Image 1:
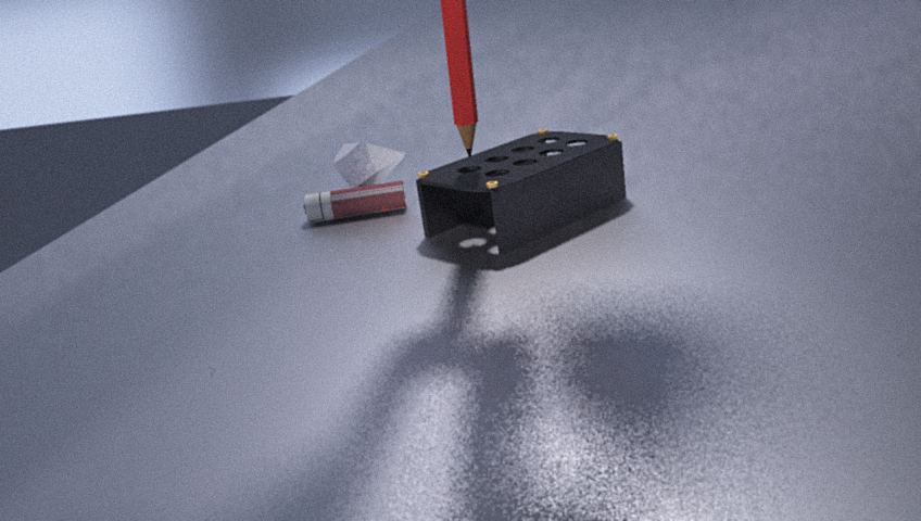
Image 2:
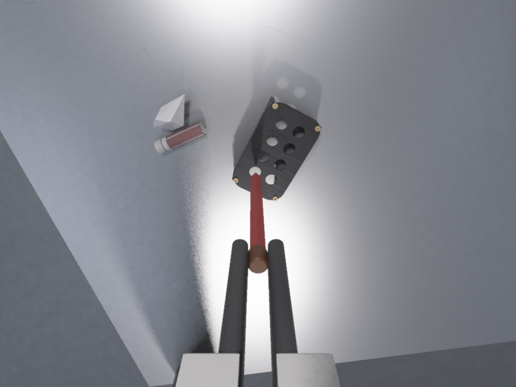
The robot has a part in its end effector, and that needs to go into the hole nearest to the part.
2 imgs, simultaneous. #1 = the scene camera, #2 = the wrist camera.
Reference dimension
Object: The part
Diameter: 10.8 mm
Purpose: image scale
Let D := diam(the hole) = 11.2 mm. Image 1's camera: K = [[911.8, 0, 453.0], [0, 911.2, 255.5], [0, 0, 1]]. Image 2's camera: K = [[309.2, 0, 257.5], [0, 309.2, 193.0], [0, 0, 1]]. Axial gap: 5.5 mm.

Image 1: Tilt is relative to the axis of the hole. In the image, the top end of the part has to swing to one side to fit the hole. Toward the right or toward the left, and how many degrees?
Toward the left, 2°
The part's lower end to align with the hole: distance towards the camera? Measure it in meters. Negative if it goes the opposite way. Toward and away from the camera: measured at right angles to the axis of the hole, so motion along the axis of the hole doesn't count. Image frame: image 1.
0.0013
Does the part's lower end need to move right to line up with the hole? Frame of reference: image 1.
No
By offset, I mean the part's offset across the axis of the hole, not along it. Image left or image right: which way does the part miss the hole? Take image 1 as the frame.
Image right
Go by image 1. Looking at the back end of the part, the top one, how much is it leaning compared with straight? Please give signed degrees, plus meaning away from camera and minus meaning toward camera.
+2°
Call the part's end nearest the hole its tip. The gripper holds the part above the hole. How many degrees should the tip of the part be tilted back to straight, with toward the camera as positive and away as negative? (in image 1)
-2°
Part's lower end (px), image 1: (469, 156)
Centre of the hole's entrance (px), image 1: (469, 169)
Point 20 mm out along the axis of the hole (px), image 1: (463, 125)
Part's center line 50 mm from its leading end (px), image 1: (457, 41)
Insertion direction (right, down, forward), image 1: [0.14, 0.93, 0.33]
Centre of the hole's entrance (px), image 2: (255, 172)
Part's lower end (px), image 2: (255, 172)
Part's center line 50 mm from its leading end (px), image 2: (256, 195)
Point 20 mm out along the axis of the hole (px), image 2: (254, 180)
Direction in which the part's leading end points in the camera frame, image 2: [-0.02, -0.42, 0.91]
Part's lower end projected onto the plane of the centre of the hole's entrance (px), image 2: (255, 170)
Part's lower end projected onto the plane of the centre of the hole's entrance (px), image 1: (471, 168)
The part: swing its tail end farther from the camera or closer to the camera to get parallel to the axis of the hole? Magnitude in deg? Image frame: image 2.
Farther, 2°
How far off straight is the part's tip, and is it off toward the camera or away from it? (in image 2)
2°, away from the camera
